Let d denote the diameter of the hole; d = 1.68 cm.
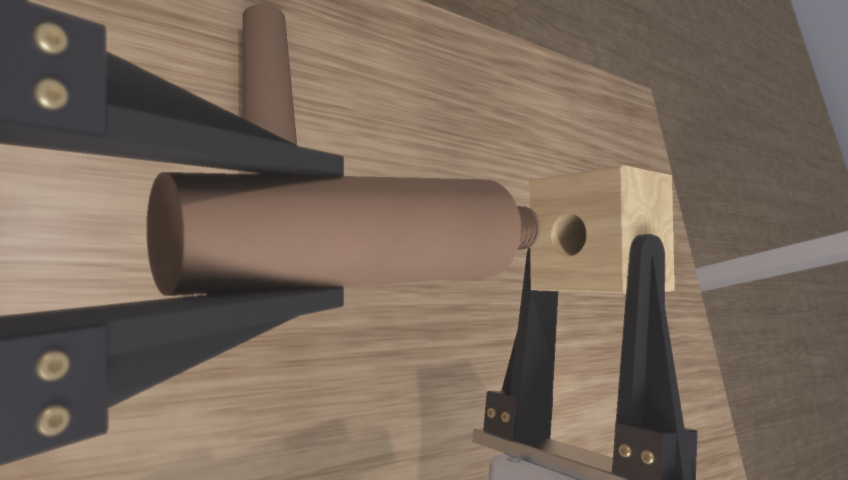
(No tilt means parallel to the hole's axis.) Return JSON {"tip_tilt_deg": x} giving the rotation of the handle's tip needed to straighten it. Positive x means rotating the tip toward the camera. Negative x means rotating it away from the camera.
{"tip_tilt_deg": 2}

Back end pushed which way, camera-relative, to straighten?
Away from the camera.

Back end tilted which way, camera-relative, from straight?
Toward the camera.

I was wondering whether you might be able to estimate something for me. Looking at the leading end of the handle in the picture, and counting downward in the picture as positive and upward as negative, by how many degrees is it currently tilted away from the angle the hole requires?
-3°

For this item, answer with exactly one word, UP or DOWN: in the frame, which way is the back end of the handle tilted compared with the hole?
DOWN

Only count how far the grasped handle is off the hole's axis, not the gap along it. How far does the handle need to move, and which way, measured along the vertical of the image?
1.7 mm toward the bottom
